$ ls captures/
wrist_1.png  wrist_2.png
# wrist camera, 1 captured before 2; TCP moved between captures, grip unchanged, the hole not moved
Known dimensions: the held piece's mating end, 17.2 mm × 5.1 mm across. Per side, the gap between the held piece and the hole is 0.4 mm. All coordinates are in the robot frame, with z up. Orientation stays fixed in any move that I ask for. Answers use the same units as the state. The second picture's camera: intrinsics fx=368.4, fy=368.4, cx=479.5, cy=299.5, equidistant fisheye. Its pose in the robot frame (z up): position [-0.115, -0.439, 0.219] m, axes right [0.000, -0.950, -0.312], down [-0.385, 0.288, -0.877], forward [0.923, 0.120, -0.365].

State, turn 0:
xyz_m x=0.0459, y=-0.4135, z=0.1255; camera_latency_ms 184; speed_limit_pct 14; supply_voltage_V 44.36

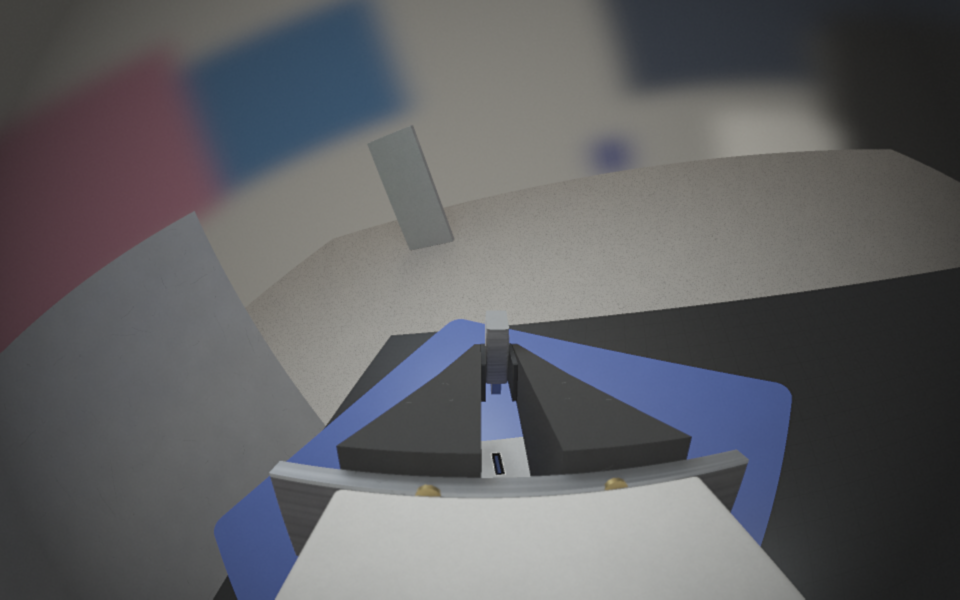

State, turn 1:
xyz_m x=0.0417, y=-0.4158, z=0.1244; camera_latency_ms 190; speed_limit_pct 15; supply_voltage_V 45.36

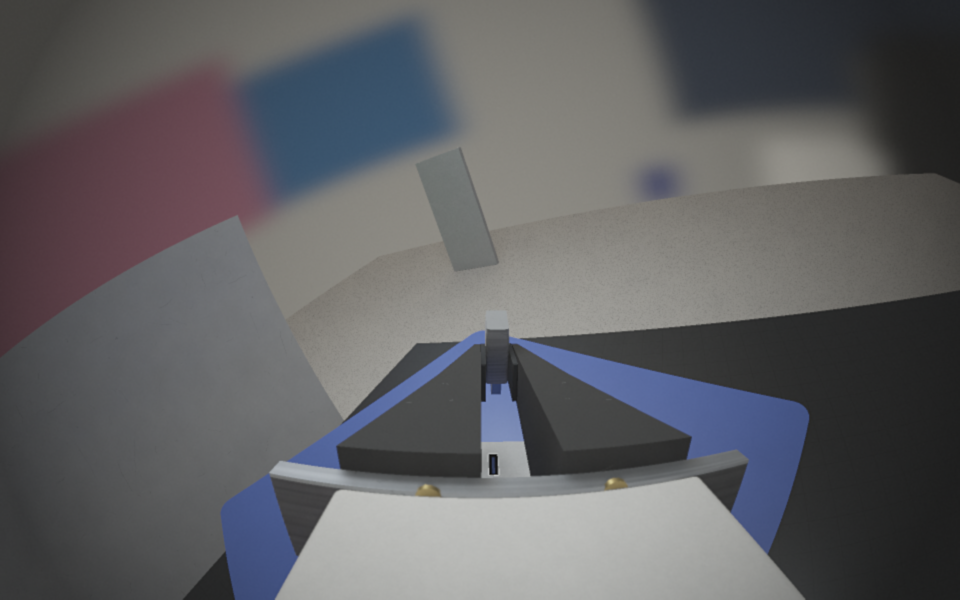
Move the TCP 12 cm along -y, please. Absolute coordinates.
x=0.0417, y=-0.5358, z=0.1244
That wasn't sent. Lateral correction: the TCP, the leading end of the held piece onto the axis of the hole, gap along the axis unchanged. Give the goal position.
x=0.0415, y=-0.4160, z=0.1243
